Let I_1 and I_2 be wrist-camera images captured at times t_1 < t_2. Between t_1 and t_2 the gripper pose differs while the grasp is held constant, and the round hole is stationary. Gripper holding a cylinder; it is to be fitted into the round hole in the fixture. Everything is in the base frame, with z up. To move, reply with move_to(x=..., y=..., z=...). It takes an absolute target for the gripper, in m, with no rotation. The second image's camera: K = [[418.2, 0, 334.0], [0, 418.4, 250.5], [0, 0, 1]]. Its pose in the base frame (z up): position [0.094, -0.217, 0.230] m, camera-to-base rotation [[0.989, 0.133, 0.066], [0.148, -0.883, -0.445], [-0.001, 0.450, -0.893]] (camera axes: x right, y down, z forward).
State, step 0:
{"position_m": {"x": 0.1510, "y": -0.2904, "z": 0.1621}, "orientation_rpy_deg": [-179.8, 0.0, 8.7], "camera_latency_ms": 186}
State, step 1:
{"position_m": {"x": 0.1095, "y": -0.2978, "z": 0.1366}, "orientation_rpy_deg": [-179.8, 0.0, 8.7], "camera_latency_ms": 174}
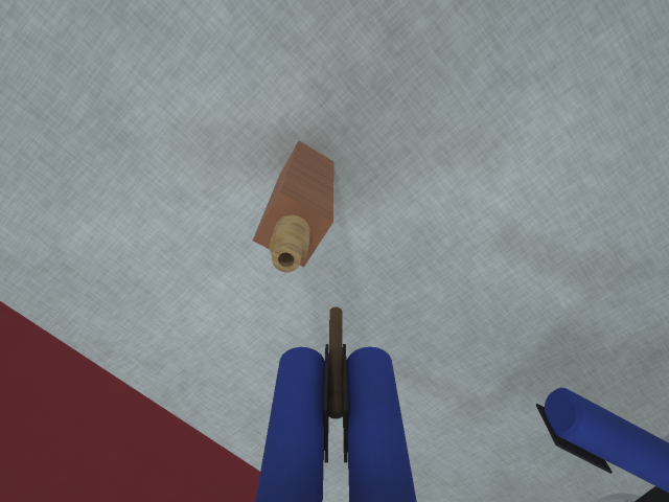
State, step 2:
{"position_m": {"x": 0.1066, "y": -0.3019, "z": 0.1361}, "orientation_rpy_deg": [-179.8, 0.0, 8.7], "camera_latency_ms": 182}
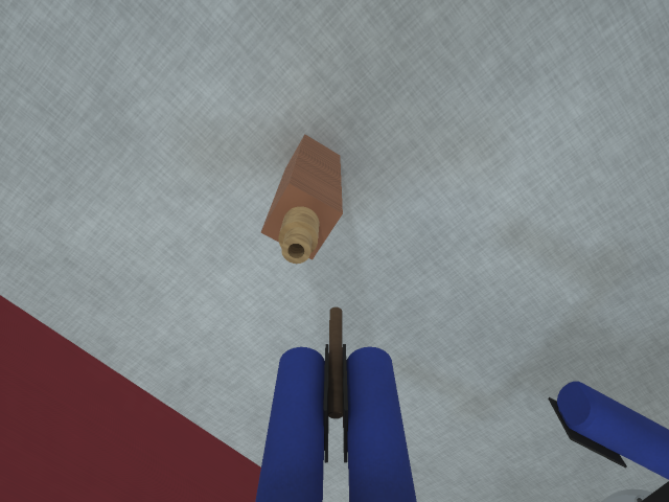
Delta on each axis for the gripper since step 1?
{"x": -0.0029, "y": -0.0041, "z": -0.0005}

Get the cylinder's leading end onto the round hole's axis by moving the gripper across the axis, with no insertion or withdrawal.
move_to(x=0.0913, y=-0.2880, z=0.1361)
